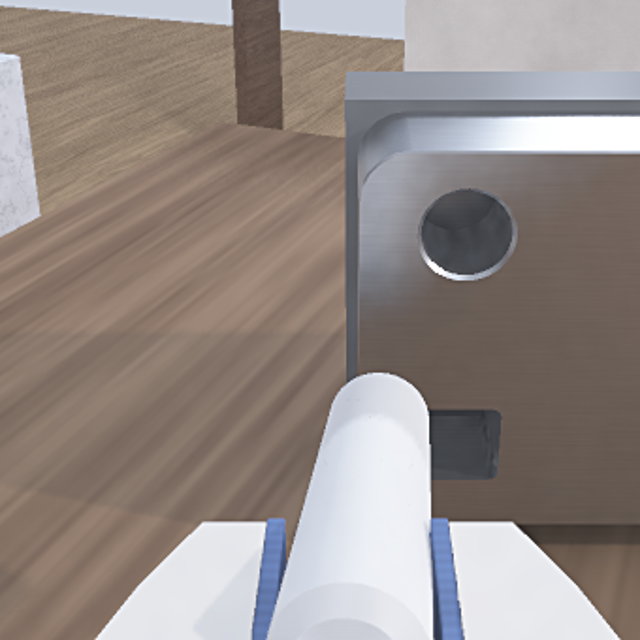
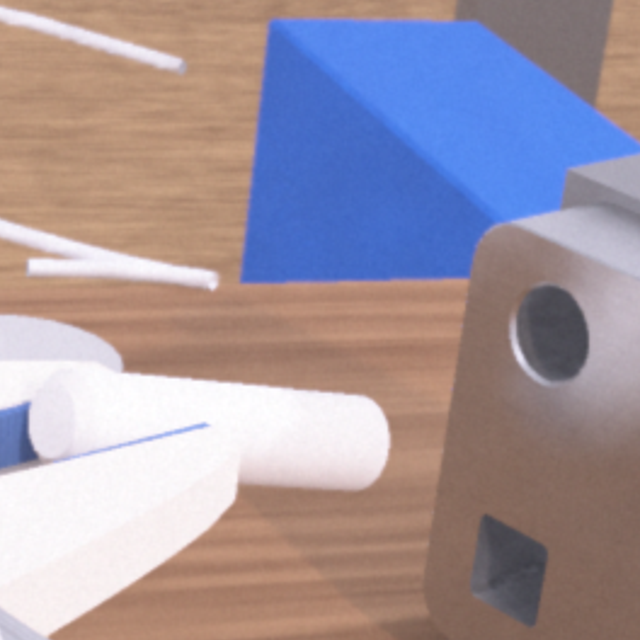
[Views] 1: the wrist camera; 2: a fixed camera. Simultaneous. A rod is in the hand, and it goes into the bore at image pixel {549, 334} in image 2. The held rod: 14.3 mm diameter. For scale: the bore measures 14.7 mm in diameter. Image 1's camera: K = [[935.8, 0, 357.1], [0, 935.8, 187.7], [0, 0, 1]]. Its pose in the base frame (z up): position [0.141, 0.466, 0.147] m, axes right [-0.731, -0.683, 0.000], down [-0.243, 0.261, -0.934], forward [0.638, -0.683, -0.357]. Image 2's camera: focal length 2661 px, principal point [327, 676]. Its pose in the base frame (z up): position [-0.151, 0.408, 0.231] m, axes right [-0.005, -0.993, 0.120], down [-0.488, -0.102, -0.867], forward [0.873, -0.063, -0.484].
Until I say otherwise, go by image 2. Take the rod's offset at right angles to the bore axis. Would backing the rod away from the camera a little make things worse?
Yes
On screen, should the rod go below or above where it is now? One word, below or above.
above
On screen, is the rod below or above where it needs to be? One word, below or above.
below
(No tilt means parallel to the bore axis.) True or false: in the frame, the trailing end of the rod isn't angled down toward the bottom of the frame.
True
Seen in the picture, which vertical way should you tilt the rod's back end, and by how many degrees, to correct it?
Down, 14.2°
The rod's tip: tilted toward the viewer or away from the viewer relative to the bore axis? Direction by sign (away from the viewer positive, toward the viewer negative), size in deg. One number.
+4.4
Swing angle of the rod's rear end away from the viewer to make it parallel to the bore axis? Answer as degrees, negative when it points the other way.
+4.4
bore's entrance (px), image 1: [467, 235]
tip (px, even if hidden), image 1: [379, 416]
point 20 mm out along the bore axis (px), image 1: [483, 293]
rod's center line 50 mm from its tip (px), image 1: [355, 609]
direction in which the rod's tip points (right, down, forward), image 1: [0.07, -0.11, 0.99]
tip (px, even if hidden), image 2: [364, 444]
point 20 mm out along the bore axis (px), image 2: [456, 358]
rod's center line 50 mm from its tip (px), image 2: [109, 424]
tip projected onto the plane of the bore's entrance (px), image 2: [462, 416]
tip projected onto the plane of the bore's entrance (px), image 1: [376, 340]
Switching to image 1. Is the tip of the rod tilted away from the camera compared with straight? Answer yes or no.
yes
